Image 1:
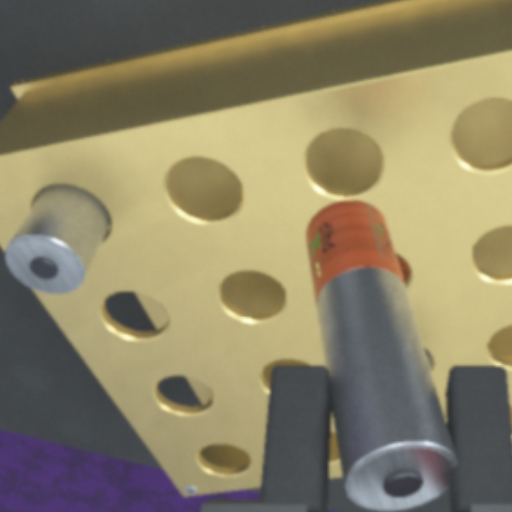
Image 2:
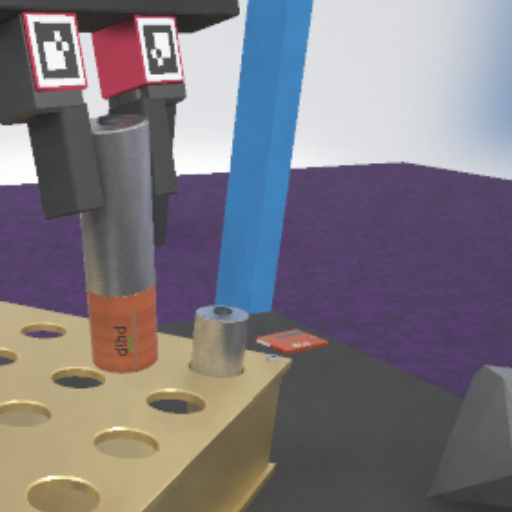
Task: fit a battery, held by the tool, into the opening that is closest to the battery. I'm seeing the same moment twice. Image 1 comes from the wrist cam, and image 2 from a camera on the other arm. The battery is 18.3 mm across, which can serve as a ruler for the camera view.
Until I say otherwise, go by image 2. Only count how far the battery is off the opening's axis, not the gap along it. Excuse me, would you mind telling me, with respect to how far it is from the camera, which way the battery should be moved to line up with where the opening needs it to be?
Farther from the camera

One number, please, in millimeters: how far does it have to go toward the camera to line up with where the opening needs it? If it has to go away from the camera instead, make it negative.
-0.8 mm

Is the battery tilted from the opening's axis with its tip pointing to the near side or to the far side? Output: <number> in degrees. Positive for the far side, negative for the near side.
+8

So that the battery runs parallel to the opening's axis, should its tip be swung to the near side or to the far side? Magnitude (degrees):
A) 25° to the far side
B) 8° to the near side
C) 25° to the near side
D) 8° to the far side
B

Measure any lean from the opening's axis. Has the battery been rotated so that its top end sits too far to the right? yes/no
no

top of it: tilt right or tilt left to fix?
right

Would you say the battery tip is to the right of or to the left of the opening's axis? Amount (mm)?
left, 1.9 mm

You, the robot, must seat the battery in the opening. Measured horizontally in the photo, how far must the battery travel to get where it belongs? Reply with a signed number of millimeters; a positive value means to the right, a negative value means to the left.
+1.9 mm
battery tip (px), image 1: [346, 233]
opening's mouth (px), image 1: [343, 165]
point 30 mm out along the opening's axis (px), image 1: [337, 239]
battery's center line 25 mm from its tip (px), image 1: [363, 309]
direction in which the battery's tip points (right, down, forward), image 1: [-0.18, -0.68, 0.71]
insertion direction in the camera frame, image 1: [0.00, -0.69, 0.73]
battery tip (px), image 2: [125, 358]
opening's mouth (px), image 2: [126, 442]
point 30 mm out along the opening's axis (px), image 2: [132, 346]
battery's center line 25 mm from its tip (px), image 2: [120, 276]
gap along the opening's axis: 26.7 mm
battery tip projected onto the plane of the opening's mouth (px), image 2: [119, 443]
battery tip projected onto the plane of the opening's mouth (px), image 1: [351, 169]

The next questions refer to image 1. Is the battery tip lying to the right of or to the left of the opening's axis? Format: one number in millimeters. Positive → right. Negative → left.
+1.9

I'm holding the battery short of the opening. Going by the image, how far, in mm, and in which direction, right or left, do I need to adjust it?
1.9 mm, left
